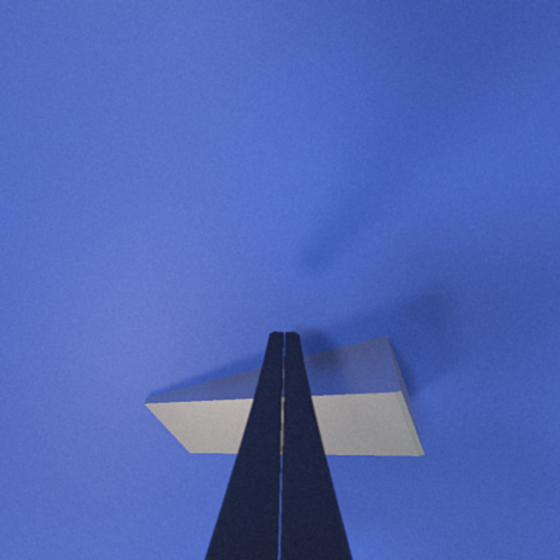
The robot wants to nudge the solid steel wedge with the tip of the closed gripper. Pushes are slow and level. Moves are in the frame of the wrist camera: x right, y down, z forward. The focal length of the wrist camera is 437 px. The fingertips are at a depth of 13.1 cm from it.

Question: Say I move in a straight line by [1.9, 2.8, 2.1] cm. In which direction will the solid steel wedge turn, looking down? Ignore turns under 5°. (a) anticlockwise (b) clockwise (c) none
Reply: b

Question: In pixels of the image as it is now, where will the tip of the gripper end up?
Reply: [337, 409]

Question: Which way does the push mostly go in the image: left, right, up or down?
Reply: down

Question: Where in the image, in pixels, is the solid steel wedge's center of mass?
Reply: [307, 408]
